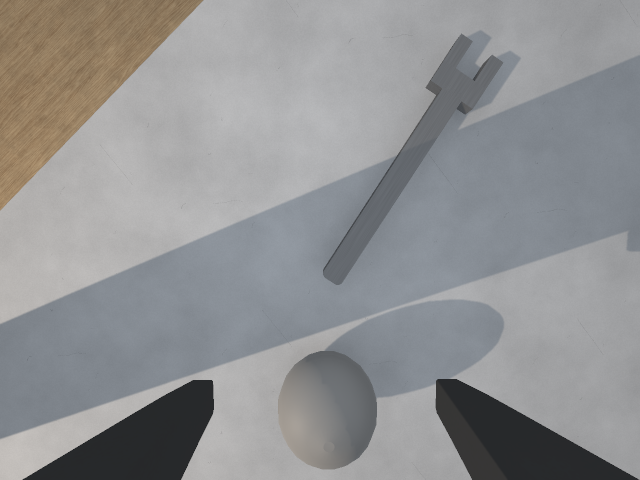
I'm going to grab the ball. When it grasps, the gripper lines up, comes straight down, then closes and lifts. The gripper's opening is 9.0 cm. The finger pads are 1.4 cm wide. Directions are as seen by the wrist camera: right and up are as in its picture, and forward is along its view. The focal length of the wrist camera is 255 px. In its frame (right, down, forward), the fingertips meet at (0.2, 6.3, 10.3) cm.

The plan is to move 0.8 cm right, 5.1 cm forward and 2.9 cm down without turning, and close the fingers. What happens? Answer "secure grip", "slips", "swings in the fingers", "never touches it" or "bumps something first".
secure grip

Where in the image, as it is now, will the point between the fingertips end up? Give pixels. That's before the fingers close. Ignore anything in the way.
(335, 392)

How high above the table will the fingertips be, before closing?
2.7 cm
